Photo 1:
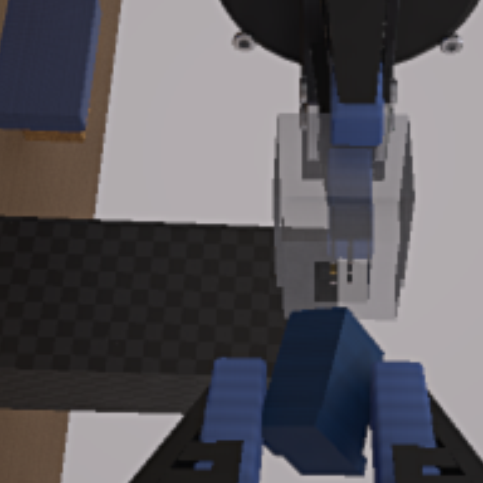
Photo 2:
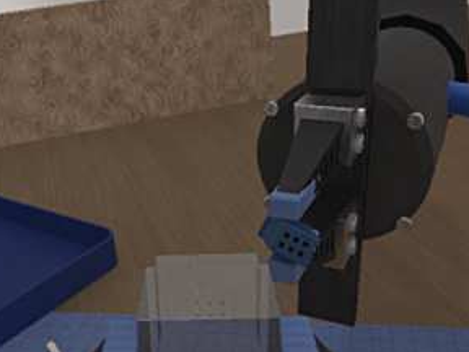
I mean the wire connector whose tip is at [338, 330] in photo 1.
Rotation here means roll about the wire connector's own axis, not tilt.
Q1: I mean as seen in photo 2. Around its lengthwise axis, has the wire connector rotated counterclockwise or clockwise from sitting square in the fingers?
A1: clockwise
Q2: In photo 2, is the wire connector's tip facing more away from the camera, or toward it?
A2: toward
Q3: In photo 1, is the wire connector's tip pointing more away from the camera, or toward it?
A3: away
